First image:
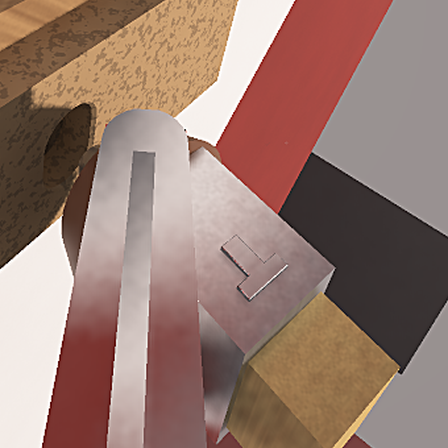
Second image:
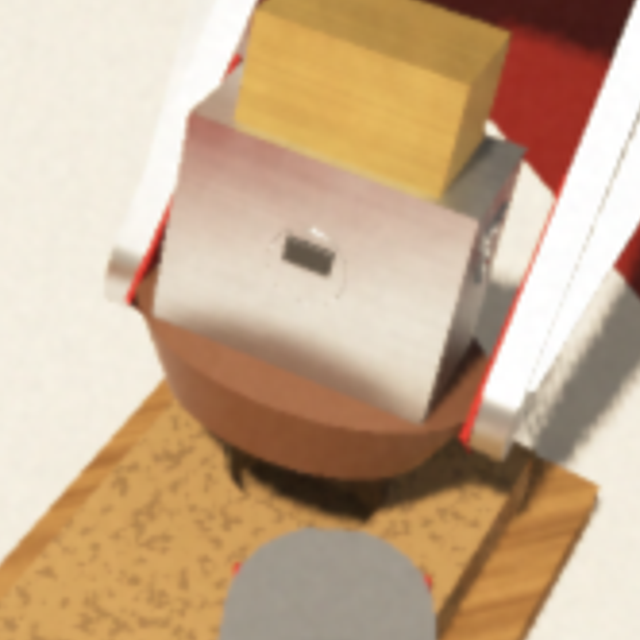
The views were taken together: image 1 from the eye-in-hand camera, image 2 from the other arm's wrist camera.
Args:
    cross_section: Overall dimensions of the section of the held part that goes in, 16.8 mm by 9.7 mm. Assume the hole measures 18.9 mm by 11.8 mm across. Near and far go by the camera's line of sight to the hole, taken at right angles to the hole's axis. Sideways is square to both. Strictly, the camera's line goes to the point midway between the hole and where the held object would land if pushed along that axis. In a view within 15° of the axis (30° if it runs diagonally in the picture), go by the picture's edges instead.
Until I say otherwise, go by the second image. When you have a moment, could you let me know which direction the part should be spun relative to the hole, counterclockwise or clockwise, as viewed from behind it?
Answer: Clockwise
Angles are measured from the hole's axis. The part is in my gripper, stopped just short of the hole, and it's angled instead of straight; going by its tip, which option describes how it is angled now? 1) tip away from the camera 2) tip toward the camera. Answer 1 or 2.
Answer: 2
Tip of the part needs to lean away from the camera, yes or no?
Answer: Yes
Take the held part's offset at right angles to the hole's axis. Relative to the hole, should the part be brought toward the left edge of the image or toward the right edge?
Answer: It should be brought toward the right edge.
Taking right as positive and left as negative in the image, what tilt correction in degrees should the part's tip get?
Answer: 5°
